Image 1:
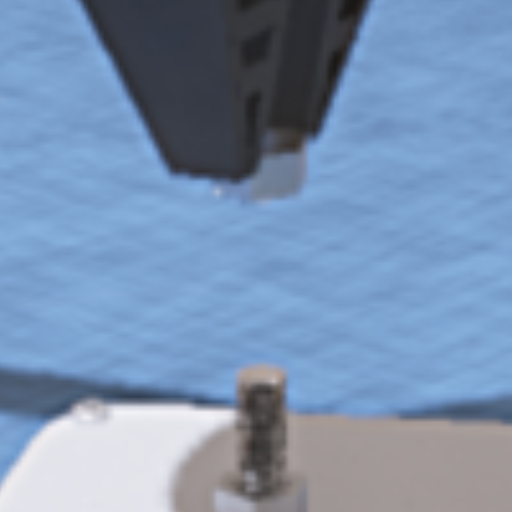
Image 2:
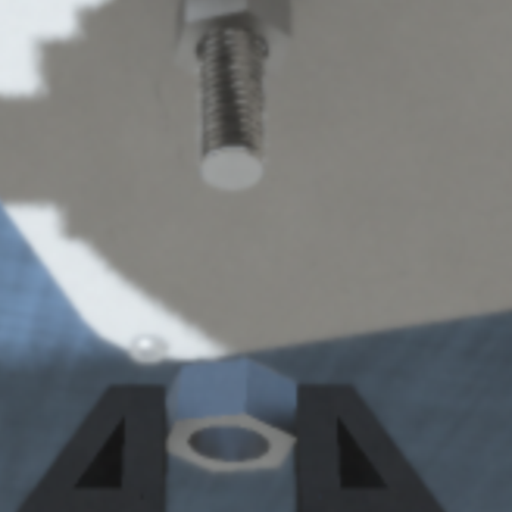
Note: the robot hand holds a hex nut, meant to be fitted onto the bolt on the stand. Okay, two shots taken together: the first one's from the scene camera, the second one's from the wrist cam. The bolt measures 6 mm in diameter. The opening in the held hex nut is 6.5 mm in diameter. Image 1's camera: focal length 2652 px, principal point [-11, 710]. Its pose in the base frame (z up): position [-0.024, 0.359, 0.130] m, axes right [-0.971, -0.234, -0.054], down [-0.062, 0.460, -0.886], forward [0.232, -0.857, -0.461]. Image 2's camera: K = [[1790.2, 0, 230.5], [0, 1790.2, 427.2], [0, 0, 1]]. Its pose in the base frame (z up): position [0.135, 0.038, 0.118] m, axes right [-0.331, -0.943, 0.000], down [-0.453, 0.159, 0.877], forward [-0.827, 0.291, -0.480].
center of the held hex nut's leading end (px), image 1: [259, 186]
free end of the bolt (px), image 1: [261, 373]
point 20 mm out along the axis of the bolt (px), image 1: [259, 199]
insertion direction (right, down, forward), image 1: [0.05, 0.89, 0.46]
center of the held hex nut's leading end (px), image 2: [232, 387]
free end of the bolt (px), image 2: [232, 171]
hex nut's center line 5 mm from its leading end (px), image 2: [229, 443]
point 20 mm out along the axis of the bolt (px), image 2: [232, 371]
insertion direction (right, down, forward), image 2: [0.00, -0.88, 0.48]
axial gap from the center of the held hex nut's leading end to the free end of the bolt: 21.5 mm
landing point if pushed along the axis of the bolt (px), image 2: [232, 171]
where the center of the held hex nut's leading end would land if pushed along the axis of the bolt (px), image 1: [261, 372]
